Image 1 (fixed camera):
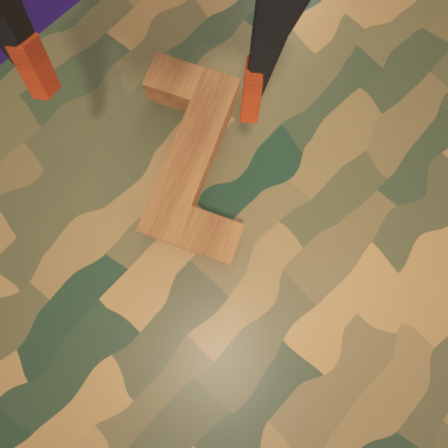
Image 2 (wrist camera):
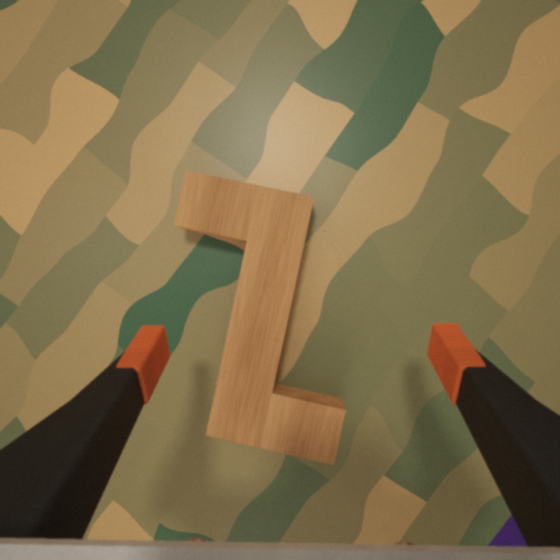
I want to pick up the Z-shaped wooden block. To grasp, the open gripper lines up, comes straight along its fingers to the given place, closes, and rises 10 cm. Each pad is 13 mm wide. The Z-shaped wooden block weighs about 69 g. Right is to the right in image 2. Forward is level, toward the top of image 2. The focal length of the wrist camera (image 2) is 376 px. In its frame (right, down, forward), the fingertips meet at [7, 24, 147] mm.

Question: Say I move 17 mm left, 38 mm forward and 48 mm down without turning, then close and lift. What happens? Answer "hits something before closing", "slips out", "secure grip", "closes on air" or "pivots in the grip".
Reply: secure grip

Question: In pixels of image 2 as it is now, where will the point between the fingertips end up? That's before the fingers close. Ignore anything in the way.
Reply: [264, 251]
